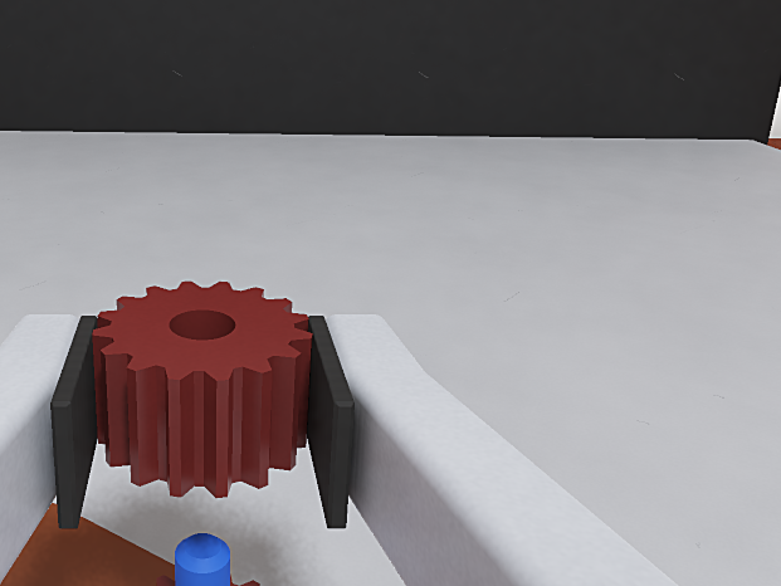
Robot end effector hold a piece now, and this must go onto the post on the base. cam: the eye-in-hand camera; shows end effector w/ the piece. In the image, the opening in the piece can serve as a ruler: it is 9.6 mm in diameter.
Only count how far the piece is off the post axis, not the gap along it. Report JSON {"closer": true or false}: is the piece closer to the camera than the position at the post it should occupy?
{"closer": false}
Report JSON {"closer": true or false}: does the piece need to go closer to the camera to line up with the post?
{"closer": true}
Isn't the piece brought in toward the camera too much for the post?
No
